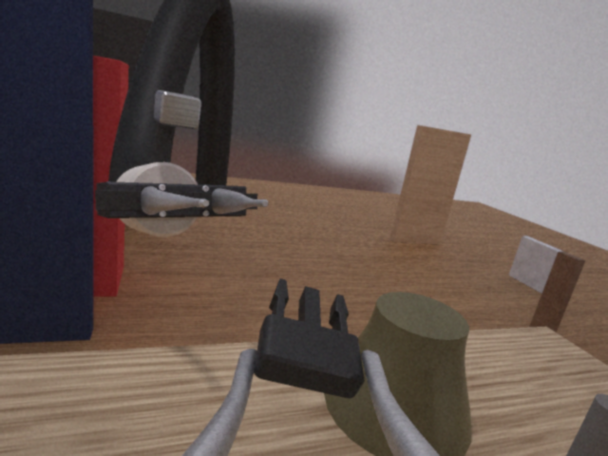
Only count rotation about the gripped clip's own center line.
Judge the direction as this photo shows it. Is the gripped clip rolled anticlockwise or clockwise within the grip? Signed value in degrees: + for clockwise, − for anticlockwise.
17.5

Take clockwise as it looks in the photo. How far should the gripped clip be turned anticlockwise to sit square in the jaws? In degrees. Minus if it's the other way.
17.5
